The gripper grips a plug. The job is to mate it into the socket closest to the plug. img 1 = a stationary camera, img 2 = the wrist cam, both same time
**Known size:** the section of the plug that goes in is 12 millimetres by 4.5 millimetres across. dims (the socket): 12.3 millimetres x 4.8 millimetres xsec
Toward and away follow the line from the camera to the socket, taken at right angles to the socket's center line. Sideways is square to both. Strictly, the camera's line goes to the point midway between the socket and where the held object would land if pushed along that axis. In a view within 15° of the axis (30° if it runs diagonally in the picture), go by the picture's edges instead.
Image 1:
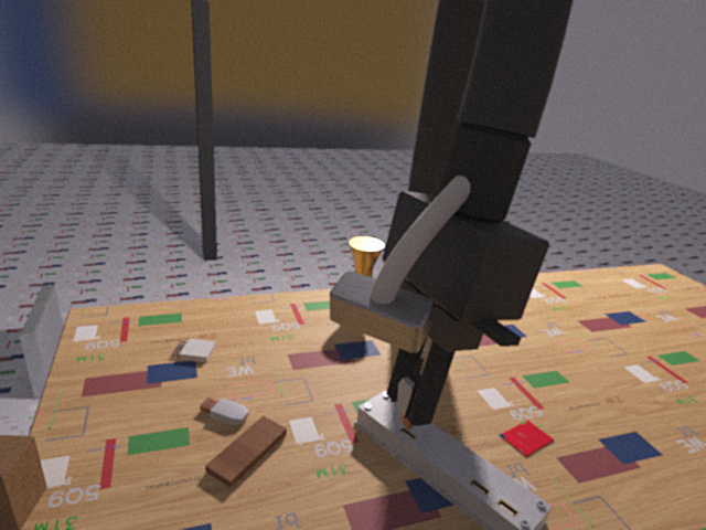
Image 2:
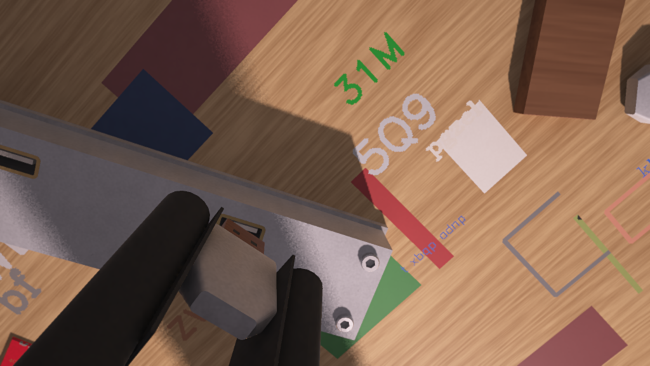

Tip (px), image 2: (241, 236)
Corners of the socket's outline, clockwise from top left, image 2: (221, 216), (262, 229), (257, 243), (217, 231)
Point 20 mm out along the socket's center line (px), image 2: (227, 260)
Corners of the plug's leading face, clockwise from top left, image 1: (399, 419), (404, 417), (412, 428), (407, 430)

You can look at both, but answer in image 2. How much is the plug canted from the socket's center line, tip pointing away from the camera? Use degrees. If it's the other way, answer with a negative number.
3.7

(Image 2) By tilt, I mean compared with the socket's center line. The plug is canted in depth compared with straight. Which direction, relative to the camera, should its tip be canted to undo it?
Toward the camera
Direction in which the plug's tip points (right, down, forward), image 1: [-0.01, 0.89, 0.45]

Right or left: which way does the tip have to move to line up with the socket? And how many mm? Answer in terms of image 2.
Left, 1.1 mm

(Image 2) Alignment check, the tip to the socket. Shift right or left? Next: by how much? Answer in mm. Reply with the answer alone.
Left, 1.1 mm
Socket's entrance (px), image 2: (240, 230)
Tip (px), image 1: (406, 423)

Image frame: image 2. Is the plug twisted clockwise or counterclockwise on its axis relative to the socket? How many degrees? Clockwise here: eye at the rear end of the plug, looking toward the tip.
Clockwise, 18.2°

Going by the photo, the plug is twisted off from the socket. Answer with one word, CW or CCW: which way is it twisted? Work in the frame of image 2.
CW
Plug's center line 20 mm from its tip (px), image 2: (234, 268)

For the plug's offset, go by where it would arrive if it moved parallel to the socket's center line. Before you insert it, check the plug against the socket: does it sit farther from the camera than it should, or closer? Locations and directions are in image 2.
Closer
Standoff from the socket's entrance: 10.7 mm

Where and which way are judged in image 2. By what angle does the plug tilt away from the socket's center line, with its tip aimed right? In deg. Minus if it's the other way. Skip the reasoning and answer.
-2.7

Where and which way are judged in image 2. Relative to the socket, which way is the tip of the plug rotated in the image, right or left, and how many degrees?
Left, 2.7 degrees
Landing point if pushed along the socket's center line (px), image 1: (404, 434)
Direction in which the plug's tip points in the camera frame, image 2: [-0.12, -0.22, 0.97]
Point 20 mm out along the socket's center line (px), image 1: (411, 413)
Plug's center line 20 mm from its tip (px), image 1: (407, 403)
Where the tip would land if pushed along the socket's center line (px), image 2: (247, 222)
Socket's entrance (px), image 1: (407, 433)
